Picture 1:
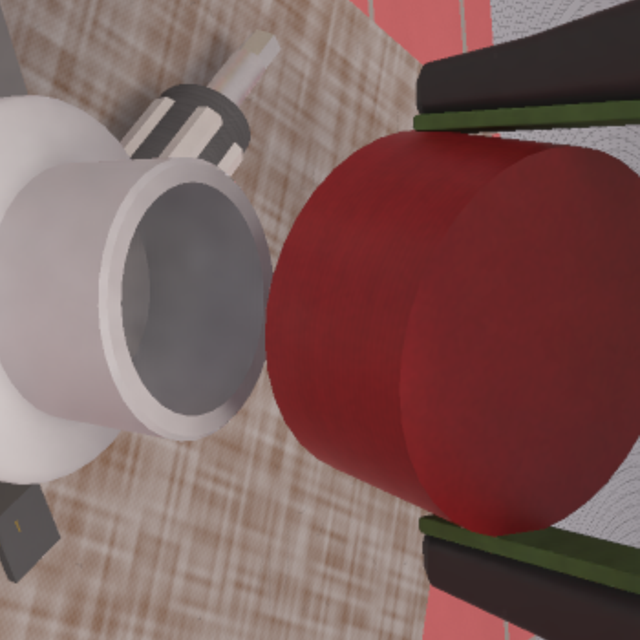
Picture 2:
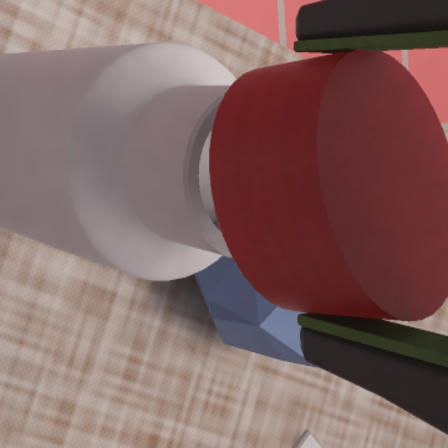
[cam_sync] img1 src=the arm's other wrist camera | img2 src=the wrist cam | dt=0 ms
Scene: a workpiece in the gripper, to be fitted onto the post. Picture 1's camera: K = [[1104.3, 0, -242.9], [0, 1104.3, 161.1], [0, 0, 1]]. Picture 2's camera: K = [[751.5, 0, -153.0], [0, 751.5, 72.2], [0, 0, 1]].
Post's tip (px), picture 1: (196, 298)
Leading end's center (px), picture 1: (399, 304)
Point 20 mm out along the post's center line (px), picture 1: (379, 310)
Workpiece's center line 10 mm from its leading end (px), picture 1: (491, 329)
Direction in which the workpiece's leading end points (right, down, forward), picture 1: [-0.36, -0.13, 0.93]
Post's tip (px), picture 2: (257, 173)
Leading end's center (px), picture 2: (284, 185)
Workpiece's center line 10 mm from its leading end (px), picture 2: (353, 182)
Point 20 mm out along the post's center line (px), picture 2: (363, 188)
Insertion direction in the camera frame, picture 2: [-0.31, 0.01, 0.95]
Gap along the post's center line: 16.1 mm
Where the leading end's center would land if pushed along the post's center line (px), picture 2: (205, 173)
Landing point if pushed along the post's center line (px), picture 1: (256, 295)

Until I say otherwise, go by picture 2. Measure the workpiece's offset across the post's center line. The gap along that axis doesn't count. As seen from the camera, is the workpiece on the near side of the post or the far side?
near

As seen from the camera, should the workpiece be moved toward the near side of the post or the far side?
far

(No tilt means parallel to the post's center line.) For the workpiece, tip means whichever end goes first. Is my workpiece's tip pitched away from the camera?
No.

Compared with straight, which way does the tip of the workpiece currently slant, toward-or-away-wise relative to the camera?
Toward the camera
